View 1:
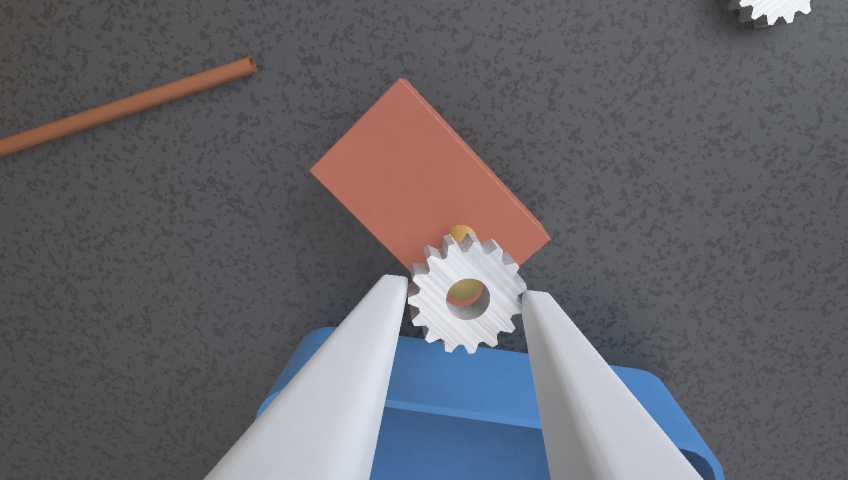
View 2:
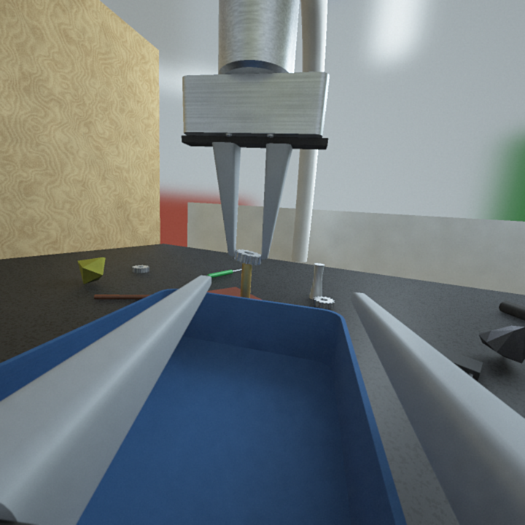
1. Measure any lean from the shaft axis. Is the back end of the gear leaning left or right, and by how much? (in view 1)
Right, 9°
